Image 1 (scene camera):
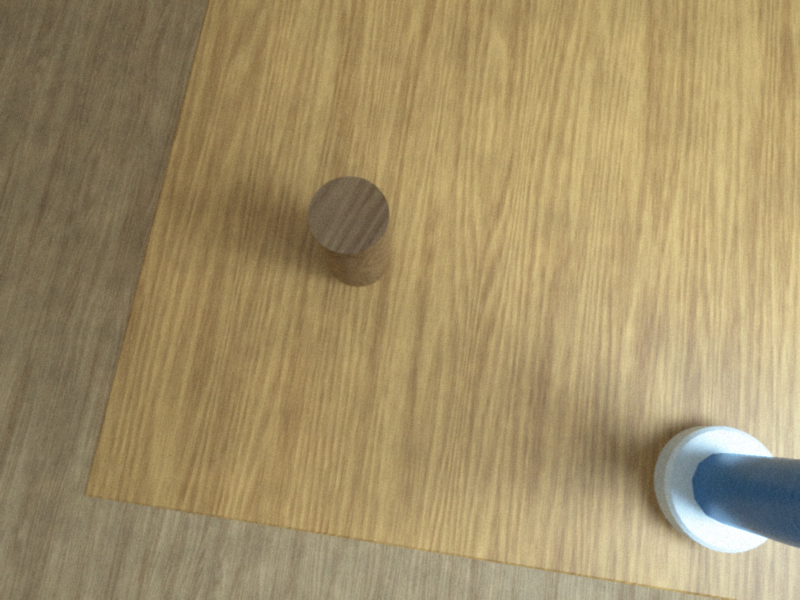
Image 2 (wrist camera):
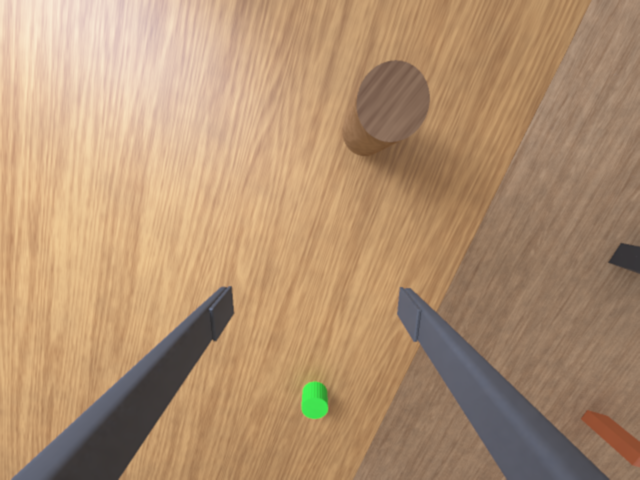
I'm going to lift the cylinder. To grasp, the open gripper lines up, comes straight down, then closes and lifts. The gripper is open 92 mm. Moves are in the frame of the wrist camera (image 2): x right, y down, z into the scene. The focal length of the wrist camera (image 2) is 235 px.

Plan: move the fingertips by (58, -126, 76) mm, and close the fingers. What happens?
It's held firmly, and lifts cleanly.

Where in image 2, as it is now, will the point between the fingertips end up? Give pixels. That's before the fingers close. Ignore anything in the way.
(383, 134)

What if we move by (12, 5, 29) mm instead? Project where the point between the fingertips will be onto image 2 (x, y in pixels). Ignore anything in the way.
(333, 296)

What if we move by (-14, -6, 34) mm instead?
(297, 278)

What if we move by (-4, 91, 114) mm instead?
(314, 359)
